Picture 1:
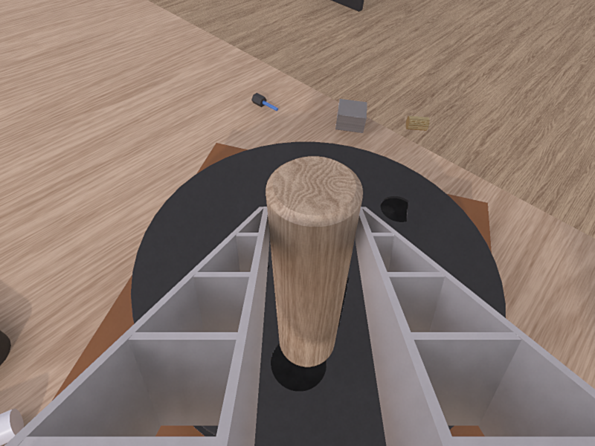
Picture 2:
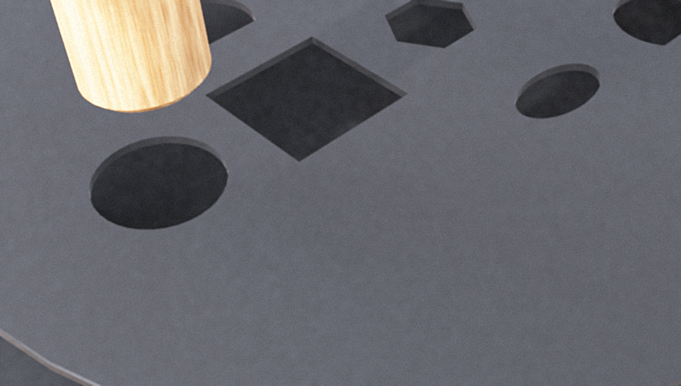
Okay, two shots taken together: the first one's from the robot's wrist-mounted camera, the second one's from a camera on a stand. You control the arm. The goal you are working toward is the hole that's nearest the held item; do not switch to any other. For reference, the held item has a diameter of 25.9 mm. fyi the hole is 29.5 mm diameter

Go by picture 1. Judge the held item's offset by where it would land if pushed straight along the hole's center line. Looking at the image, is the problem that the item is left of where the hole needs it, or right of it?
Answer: It's right of it.

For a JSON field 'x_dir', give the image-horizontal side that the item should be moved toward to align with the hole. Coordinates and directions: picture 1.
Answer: left

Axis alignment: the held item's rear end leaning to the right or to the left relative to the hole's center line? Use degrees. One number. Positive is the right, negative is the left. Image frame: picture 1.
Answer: -3

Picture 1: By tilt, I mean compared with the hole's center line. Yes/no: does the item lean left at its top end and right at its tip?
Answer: yes

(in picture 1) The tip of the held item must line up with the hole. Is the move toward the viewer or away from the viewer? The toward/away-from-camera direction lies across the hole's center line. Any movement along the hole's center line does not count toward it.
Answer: toward

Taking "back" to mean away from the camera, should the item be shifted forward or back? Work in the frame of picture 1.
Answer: forward
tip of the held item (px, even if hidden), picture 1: (306, 340)
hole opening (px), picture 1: (298, 362)
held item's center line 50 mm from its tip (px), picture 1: (309, 287)
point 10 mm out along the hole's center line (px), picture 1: (299, 355)
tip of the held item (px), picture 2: (146, 78)
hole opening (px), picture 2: (158, 180)
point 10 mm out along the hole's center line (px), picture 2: (150, 144)
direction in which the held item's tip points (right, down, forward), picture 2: [0.09, 0.75, 0.66]
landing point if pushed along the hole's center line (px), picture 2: (168, 182)
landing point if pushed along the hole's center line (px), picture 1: (303, 361)

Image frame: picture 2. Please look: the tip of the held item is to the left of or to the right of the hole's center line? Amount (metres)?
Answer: right, 0.0019 m
